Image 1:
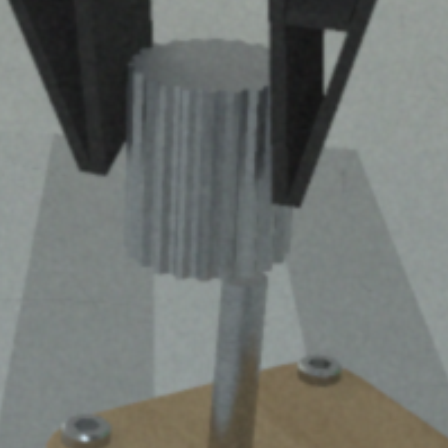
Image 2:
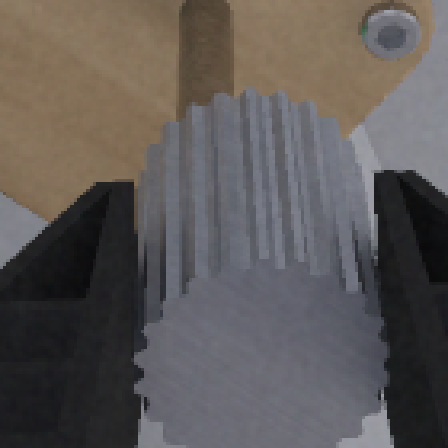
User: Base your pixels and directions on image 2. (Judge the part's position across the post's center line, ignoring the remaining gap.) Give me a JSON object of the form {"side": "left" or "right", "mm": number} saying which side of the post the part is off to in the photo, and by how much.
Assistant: {"side": "right", "mm": 3.7}

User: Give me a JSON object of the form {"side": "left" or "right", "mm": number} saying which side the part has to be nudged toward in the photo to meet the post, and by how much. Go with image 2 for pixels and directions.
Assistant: {"side": "left", "mm": 3.7}

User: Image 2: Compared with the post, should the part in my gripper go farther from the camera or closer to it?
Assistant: It should go farther from the camera.

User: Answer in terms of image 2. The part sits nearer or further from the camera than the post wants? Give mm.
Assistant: Nearer, 3.1 mm.

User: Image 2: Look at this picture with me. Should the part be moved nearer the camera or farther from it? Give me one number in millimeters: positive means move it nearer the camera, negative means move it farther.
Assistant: -3.1 mm

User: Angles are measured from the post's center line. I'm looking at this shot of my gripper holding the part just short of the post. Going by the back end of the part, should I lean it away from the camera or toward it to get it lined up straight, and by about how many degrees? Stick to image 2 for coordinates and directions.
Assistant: Away from the camera, 3.3°

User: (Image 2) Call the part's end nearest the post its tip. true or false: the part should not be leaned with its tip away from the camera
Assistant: true
